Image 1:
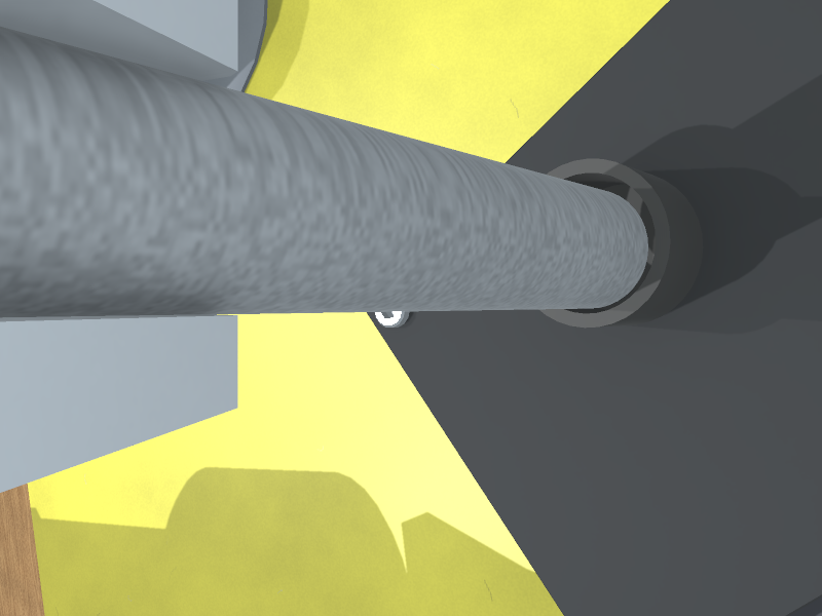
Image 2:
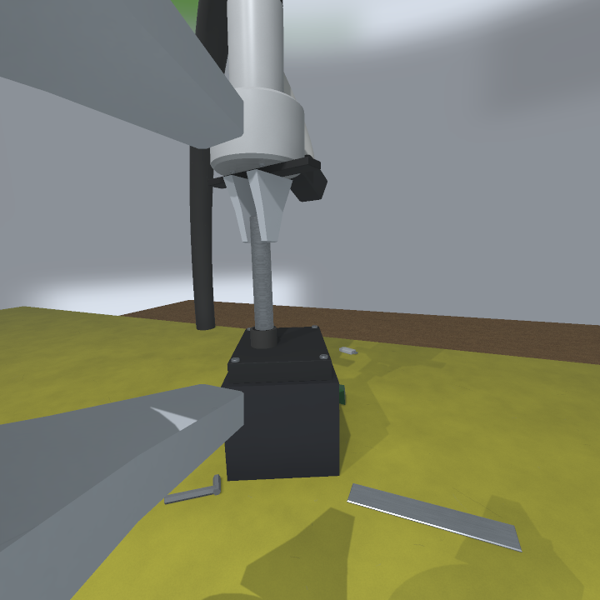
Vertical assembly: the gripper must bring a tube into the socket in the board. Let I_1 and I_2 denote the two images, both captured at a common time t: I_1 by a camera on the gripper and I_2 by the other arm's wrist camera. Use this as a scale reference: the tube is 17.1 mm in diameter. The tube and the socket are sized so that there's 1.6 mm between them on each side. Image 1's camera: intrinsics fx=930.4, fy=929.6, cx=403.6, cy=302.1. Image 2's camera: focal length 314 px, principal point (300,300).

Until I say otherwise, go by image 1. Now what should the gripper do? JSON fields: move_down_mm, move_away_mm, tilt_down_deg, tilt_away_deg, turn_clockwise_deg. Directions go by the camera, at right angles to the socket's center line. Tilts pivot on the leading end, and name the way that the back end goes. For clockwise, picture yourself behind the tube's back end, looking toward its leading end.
{"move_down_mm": -0.7, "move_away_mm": 0.7, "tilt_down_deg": 0, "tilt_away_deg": 0, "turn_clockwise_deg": 0}
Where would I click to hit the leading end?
(589,249)
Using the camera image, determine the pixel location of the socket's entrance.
(586,243)
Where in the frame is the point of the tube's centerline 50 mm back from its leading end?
(395,224)
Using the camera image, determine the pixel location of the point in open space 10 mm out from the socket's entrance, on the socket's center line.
(557,239)
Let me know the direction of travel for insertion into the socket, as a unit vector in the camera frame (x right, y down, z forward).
[0.55, 0.00, 0.84]
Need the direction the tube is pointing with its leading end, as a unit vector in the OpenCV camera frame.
[0.55, 0.00, 0.84]
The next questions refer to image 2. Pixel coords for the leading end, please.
(264,327)
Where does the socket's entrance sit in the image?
(263,328)
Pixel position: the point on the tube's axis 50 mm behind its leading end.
(262,273)
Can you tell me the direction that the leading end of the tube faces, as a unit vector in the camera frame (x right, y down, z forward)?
[0.02, 0.99, 0.17]
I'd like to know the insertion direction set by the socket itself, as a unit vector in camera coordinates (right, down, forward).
[0.03, 0.99, 0.17]
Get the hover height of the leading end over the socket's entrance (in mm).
0.2 mm
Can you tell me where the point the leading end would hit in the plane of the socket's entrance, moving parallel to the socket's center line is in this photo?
(264,328)
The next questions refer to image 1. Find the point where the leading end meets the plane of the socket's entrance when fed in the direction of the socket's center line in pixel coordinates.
(590,249)
